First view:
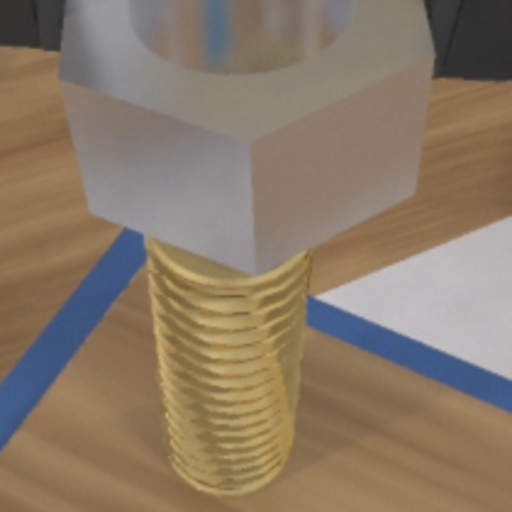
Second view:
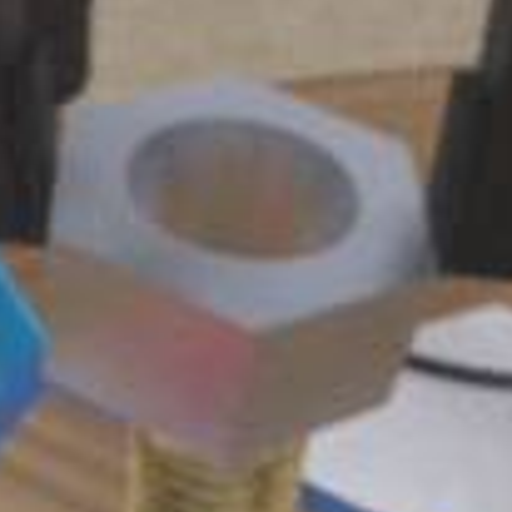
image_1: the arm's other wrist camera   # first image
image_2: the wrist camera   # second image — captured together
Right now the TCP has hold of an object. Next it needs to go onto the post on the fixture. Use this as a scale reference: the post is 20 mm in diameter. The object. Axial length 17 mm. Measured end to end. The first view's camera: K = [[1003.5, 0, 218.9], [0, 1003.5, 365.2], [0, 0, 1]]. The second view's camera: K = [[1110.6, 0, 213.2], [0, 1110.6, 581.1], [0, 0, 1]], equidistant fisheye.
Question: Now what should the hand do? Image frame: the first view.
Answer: Tilt the object's tail end 3.3° right, pivoting on its lower end. Move the object 1.8 mm left and 0.8 mm towards the camera. Then push it straight on.

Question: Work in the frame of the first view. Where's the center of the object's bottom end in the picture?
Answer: (248, 140)

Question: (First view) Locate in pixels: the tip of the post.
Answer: (230, 216)

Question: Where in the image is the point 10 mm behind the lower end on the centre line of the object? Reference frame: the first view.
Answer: (244, 62)

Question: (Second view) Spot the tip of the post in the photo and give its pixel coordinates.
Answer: (224, 392)

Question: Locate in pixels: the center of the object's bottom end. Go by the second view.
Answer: (216, 321)

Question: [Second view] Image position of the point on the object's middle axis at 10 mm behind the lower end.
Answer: (232, 243)

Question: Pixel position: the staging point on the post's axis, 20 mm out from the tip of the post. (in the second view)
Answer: (244, 245)

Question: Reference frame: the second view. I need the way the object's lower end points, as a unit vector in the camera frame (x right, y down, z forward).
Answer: [-0.14, 0.54, 0.83]

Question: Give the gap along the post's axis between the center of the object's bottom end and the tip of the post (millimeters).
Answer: 10.8

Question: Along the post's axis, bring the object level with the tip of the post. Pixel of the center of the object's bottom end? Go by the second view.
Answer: (207, 396)

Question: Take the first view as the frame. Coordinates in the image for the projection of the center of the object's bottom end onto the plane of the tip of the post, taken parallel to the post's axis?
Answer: (246, 211)
